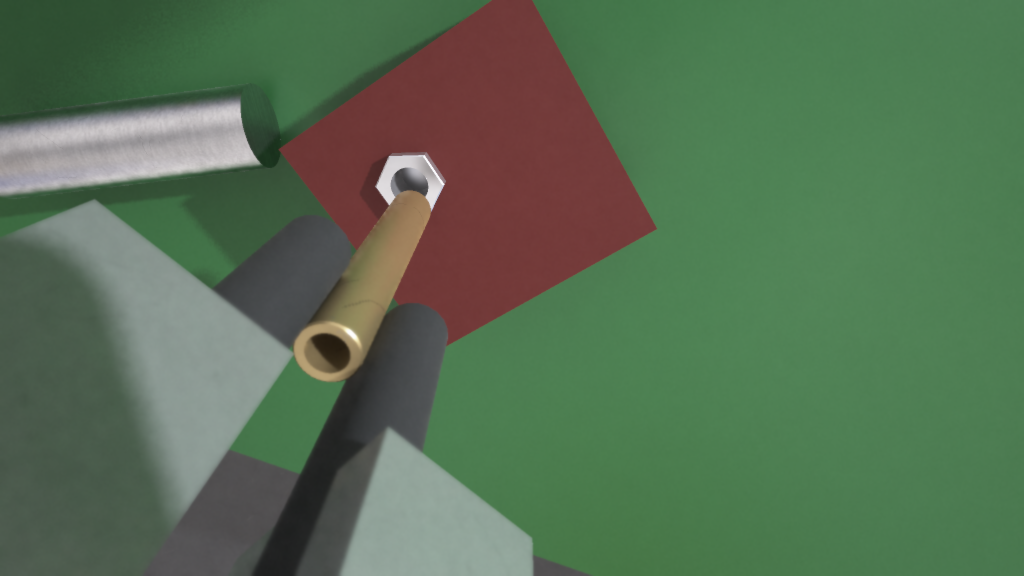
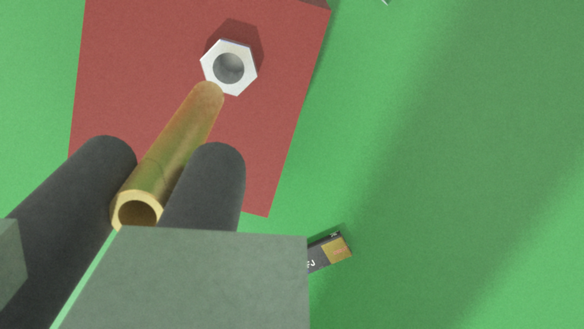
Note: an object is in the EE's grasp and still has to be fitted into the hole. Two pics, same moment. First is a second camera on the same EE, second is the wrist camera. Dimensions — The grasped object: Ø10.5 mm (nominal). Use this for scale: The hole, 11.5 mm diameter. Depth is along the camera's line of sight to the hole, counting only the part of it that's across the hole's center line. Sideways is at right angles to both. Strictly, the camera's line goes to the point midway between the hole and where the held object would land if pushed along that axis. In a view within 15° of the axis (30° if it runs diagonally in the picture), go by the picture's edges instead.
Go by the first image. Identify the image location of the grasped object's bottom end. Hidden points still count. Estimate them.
[411, 209]
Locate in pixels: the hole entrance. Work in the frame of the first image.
[409, 186]
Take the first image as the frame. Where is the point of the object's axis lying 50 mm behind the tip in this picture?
[367, 284]
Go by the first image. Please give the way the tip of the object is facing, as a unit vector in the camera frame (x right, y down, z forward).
[0.01, -0.40, 0.91]
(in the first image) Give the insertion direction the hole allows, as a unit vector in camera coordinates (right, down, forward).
[0.01, -0.40, 0.91]
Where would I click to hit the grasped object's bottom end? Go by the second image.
[207, 96]
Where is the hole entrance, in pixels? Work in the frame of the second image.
[228, 68]
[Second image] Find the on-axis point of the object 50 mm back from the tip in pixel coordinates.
[171, 159]
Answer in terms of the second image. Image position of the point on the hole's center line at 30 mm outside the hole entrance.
[216, 91]
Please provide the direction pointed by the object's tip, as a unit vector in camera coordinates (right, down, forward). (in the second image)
[0.01, -0.40, 0.91]
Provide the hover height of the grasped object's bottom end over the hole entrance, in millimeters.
25 mm
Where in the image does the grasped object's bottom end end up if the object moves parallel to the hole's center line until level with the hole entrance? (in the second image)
[219, 77]
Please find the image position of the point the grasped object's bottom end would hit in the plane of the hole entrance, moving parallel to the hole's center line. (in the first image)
[424, 186]
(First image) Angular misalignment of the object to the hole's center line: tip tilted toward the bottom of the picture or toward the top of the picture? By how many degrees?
0.0 deg
